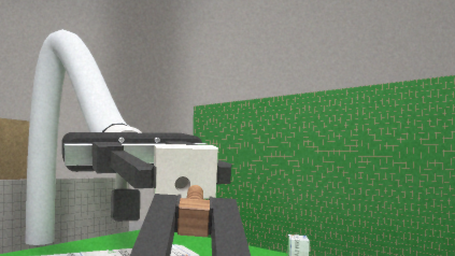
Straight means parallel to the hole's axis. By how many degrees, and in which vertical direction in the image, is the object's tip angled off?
5° up
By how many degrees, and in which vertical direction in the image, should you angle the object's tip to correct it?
5° down
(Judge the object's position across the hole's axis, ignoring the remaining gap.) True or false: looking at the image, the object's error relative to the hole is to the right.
True
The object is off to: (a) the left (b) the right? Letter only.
b
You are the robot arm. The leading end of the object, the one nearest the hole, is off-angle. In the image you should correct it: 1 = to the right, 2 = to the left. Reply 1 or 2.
2
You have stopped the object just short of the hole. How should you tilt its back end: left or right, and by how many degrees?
Right, 12°
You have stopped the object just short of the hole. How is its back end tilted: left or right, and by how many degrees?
Left, 12°
